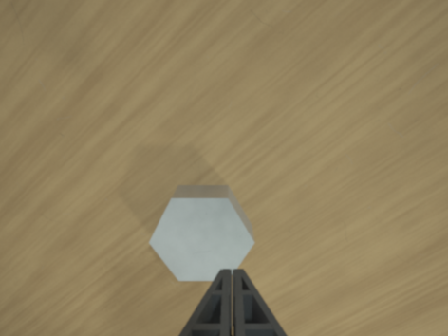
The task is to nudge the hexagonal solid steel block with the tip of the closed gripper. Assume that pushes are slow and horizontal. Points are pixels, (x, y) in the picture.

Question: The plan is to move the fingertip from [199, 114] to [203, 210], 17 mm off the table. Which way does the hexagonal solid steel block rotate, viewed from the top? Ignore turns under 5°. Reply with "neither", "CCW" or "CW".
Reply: neither
